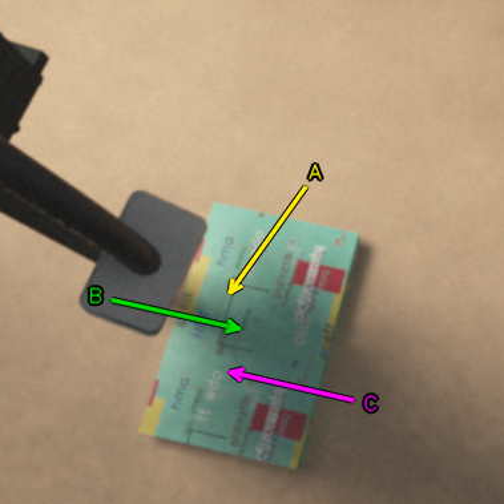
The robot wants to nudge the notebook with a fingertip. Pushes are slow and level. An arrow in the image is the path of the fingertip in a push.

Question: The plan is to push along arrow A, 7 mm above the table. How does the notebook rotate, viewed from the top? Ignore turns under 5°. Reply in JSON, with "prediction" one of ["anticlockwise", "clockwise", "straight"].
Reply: {"prediction": "anticlockwise"}
